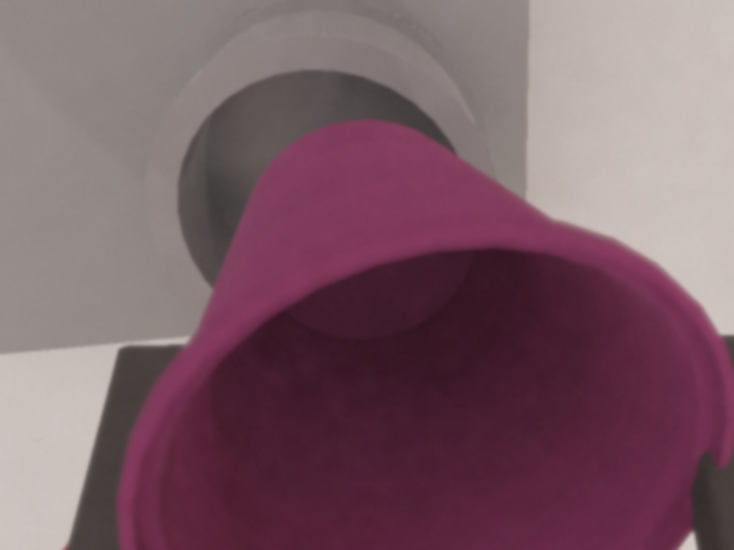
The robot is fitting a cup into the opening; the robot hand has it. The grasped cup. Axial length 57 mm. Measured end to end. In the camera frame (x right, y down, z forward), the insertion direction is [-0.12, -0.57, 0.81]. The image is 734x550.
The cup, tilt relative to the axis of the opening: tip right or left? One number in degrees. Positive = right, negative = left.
-8
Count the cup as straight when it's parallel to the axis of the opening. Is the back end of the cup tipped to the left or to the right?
right
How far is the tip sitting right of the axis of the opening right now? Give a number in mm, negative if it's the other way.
5.9
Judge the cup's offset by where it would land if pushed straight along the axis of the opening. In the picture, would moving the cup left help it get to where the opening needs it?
Yes
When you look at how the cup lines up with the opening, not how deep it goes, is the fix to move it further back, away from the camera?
Yes
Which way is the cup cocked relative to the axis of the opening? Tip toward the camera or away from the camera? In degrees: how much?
Away, 1 degree
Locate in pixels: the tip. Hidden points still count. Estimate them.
(367, 240)
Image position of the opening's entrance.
(330, 223)
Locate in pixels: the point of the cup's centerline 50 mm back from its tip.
(439, 456)
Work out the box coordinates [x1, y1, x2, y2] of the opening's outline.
[178, 70, 472, 344]
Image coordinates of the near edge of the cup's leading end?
(375, 120)
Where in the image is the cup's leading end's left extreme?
(244, 237)
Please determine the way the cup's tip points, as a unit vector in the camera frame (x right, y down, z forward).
[-0.25, -0.56, 0.79]
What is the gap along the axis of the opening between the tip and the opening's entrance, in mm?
9.1 mm
